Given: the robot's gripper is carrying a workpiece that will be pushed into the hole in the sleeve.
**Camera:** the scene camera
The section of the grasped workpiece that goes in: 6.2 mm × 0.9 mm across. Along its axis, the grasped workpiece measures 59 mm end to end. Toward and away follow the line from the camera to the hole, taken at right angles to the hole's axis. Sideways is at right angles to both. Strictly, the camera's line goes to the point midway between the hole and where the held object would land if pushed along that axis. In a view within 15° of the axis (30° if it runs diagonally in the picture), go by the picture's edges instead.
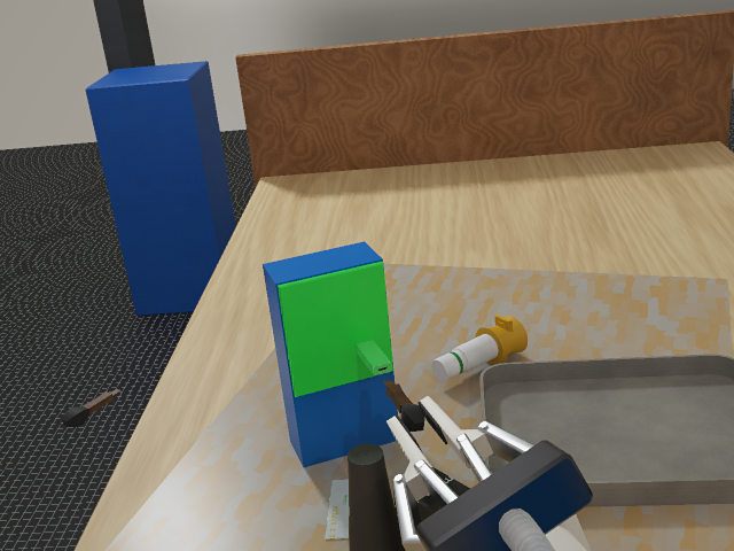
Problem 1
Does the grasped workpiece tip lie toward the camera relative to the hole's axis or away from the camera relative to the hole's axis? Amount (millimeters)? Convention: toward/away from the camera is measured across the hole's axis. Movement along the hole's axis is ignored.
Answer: 1.3 mm away
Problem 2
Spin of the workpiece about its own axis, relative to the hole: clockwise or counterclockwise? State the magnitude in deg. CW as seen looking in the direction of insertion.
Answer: Unclear from this view: somewhere between 20° clockwise and 16° counterclockwise. A closer look or another angle would help.
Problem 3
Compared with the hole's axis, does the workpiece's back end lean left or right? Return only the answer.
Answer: left
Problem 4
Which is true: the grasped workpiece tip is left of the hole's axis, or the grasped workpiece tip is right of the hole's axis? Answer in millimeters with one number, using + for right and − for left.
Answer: -2.5
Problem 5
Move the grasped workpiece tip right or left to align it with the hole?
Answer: right
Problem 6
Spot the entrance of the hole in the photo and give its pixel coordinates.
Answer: (382, 369)
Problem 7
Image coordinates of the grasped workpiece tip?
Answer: (387, 380)
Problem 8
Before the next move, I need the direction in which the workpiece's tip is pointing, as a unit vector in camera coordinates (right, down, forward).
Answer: [-0.32, -0.38, 0.87]
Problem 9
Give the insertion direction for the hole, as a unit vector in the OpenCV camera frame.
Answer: [-0.33, -0.35, 0.87]
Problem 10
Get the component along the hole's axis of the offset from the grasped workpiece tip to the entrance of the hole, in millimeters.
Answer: 12.5
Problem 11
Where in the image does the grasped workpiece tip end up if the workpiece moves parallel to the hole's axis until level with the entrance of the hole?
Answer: (380, 372)
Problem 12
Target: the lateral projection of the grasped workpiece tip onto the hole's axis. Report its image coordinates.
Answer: (389, 377)
